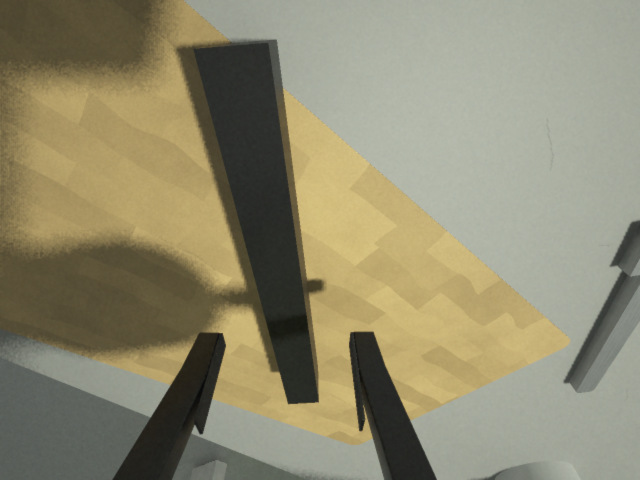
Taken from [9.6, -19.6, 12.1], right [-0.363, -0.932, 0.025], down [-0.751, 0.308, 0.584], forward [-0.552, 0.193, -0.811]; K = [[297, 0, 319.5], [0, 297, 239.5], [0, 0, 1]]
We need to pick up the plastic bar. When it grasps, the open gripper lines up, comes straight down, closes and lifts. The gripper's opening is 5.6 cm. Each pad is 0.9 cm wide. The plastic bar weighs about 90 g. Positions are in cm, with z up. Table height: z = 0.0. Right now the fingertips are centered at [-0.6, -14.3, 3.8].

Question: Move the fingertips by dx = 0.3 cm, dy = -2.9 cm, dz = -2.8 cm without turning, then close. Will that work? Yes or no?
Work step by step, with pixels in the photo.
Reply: Open fingertips: [285, 272] and [396, 272]
Their height above the table: 0.9 cm
Way in: a finger hits the plastic bar at [281, 300].
Answer: No

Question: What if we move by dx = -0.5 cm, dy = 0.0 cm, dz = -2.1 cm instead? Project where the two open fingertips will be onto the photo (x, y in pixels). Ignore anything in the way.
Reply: [239, 309] and [348, 309]

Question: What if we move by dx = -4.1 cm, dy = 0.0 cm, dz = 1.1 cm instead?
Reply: [264, 405] and [377, 403]

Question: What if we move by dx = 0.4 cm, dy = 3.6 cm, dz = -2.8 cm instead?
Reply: [175, 307] and [279, 306]

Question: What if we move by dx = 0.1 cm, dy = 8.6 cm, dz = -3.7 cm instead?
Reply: [113, 320] and [207, 320]

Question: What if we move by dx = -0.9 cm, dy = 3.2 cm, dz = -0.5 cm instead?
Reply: [180, 357] and [293, 356]

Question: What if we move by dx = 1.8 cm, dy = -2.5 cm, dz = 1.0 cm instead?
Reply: [249, 318] and [399, 317]

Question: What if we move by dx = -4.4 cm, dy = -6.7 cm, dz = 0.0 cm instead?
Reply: [392, 356] and [505, 355]

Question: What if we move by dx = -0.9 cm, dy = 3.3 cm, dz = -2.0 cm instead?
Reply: [190, 331] and [294, 331]
